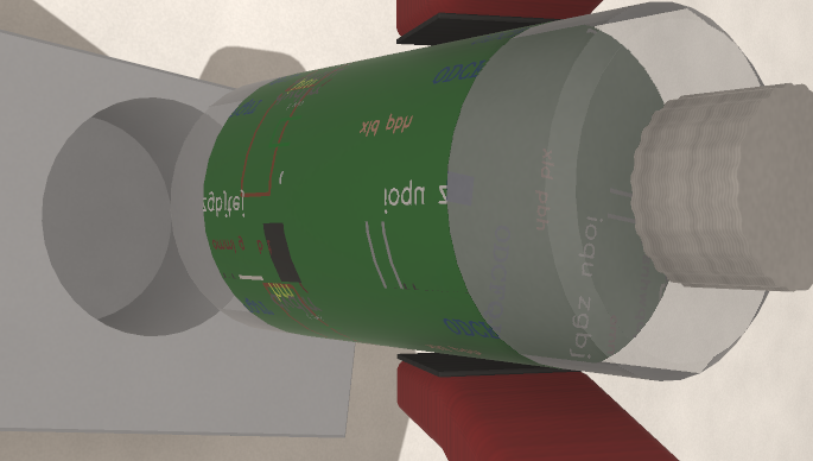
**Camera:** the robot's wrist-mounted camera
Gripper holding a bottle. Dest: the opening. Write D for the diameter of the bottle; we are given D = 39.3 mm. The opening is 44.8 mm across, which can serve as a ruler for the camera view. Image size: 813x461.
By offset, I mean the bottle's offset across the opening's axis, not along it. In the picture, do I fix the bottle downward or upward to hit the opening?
Fix it downward in the picture.
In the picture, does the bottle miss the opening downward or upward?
It misses upward in the picture.
